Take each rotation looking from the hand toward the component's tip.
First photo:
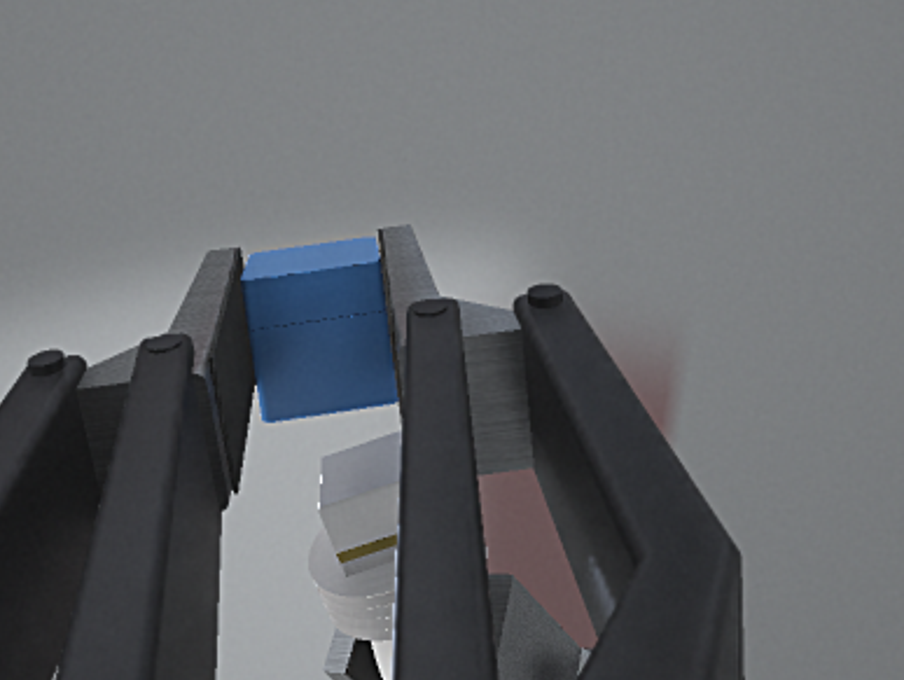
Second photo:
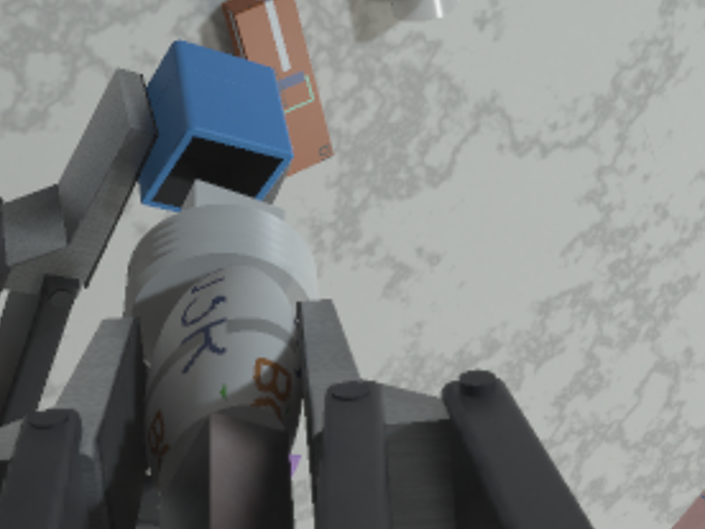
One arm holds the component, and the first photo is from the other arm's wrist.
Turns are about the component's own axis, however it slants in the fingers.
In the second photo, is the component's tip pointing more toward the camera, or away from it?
away

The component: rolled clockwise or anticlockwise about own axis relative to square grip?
clockwise

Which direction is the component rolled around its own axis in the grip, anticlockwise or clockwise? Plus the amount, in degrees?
28° clockwise
